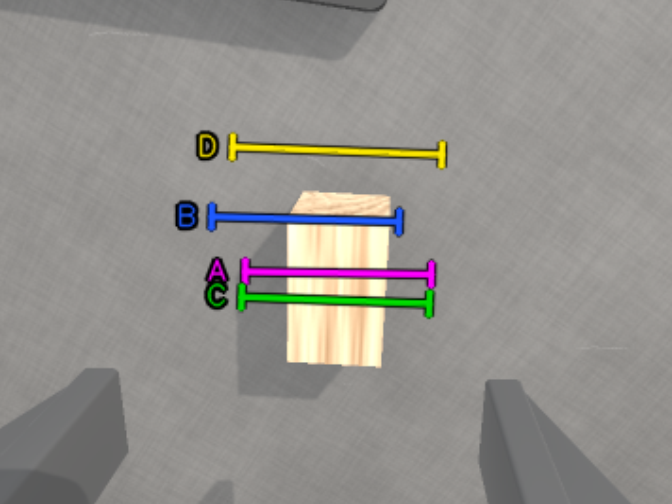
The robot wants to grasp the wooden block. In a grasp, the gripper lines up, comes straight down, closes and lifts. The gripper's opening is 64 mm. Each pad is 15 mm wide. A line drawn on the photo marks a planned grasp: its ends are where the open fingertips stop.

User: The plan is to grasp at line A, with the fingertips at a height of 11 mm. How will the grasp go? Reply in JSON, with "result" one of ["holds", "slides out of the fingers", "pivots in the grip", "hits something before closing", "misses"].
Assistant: {"result": "holds"}
